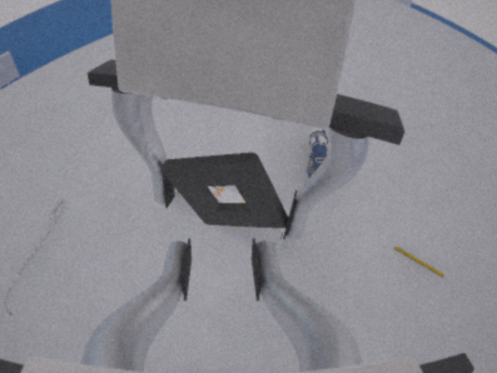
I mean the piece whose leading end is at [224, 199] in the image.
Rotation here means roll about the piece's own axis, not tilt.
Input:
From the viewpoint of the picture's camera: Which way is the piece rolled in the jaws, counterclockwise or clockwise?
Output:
counterclockwise

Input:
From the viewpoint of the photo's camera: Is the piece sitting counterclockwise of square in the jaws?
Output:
yes
